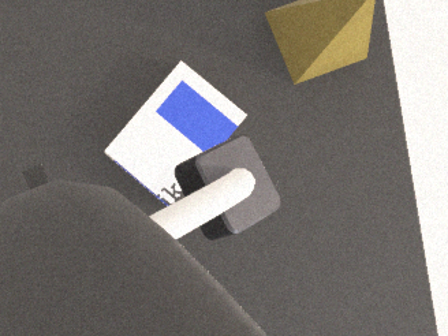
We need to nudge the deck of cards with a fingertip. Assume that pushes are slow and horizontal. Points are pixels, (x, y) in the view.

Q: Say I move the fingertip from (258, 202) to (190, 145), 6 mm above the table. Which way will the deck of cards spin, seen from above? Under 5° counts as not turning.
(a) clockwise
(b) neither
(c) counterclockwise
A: b
